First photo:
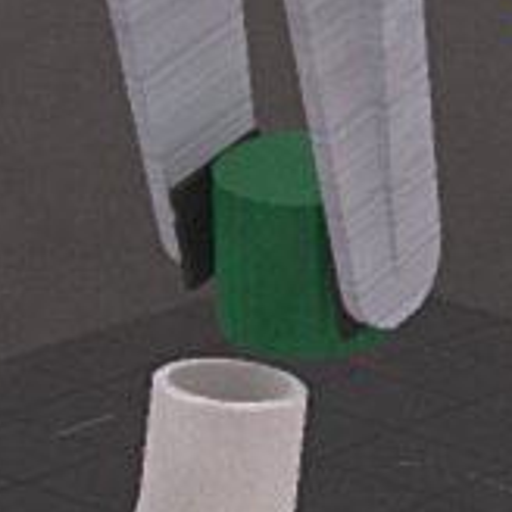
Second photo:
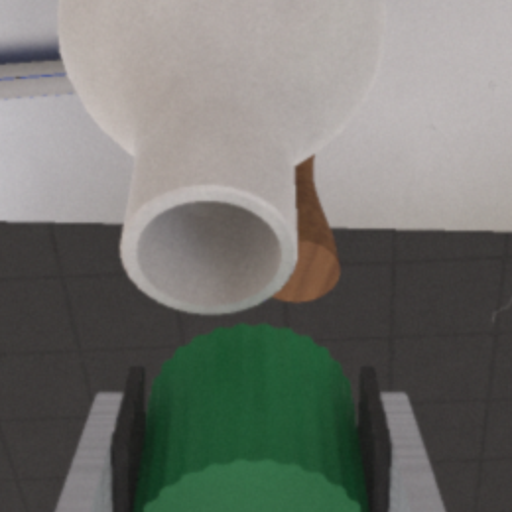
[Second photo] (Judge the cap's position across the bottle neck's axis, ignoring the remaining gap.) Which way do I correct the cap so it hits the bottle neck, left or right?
left
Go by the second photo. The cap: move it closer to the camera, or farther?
Closer
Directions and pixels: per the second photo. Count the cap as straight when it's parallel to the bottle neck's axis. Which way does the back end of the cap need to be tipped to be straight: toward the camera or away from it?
The back end needs to be tipped away from the camera.
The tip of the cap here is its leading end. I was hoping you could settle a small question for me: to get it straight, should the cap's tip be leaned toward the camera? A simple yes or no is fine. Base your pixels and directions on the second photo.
Yes
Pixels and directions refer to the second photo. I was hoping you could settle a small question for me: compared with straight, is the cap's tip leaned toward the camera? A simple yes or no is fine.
No
